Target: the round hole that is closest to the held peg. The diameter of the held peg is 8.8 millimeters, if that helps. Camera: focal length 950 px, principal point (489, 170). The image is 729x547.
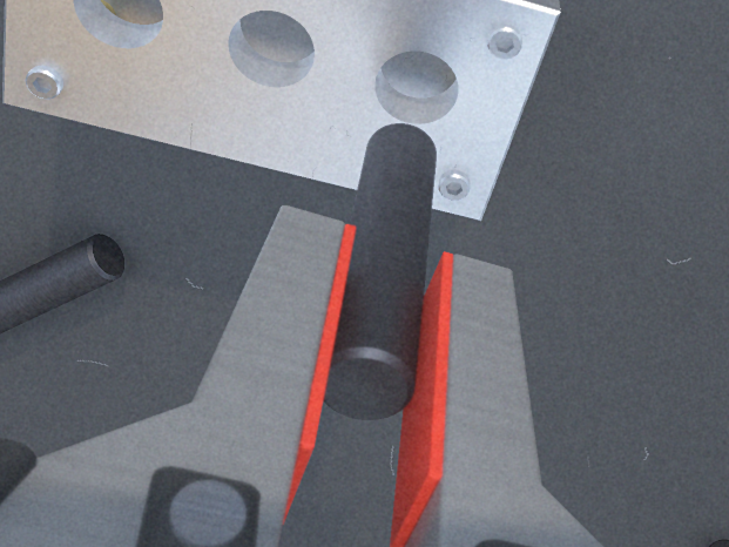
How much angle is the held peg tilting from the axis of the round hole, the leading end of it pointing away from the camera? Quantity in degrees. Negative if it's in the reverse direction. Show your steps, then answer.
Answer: If it were straight, the held peg would be seen about 33° from end-on
It's seen about 31° from end-on
Its tail end leans 33 - 31 = 2° nearer to the camera, so its leading end points further from the camera
=> 2
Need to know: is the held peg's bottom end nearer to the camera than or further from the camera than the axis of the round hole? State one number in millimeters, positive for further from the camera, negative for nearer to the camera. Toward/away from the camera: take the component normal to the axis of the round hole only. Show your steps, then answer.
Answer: Leading end at (401, 151), round hole at (416, 88)
Gap along the axis ≈ 8.3 mm
Pushed straight in, it lands at (406, 117)
Its miss has a component of 30.0 px further from the camera
Scale that way ≈ 6.62 px/mm
Offset = 30.0 / 6.62 = 4.5 mm
=> 4.5
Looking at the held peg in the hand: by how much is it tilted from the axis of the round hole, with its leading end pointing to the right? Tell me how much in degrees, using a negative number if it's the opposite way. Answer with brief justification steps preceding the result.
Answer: Leading end at (401, 151)
30 mm back along its center line: (377, 307)
If it were straight, that would be at (378, 317)
The difference has a component of 2.3 px to the left
At about 10.24 px/mm, that's 2.3 / 10.24 = 0.2 mm
Its tail end leans asin(0.2 / 30) = 0° that way
=> 0
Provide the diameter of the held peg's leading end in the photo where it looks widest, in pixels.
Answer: 61 px
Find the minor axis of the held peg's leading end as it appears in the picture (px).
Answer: 51 px
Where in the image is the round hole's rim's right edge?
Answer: (458, 94)
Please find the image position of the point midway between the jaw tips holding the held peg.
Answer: (384, 276)
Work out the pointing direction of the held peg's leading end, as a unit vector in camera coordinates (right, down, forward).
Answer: [0.00, -0.53, 0.85]
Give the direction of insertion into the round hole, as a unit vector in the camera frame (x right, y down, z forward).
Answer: [0.00, -0.56, 0.83]
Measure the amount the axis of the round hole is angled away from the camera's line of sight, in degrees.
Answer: 30°
